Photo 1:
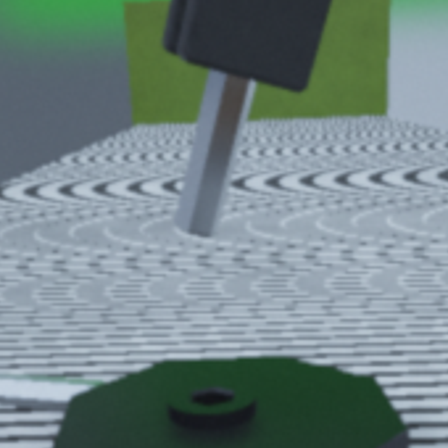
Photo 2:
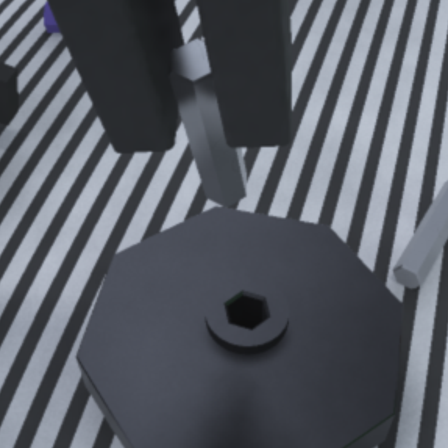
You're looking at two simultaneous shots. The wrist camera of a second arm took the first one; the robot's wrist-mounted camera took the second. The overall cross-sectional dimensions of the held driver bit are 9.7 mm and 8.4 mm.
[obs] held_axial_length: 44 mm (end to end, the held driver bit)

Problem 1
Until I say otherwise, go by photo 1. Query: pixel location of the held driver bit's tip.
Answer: (195, 230)

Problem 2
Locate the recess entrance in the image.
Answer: (211, 396)

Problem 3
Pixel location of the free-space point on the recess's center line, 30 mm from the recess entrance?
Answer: (205, 271)

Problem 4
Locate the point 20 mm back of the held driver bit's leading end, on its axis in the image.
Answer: (218, 135)

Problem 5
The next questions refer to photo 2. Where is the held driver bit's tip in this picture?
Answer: (227, 188)

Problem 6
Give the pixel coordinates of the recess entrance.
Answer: (247, 309)

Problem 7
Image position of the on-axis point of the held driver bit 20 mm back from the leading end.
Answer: (214, 137)

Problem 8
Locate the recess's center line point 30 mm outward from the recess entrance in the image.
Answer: (249, 230)

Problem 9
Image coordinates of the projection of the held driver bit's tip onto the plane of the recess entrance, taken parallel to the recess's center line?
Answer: (227, 300)

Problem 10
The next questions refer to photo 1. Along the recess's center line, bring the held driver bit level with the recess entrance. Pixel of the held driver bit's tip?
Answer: (204, 405)

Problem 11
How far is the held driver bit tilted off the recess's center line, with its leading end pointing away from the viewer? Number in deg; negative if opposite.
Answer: +4

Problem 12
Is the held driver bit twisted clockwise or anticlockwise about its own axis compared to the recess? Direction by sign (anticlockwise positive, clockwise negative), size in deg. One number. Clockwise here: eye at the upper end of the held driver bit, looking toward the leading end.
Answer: -12

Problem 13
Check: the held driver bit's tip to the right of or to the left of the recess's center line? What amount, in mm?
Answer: left, 1.7 mm

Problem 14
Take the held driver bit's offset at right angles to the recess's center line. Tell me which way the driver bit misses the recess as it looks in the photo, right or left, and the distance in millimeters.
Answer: Left, 1.7 millimeters

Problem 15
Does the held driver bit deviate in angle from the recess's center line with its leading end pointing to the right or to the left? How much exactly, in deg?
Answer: left, 17°

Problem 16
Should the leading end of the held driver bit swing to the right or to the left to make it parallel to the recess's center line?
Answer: right

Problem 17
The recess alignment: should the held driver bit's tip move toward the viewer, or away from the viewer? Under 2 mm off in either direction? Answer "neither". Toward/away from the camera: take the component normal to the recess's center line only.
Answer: away

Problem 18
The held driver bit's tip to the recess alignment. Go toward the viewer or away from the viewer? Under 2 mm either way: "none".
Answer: away
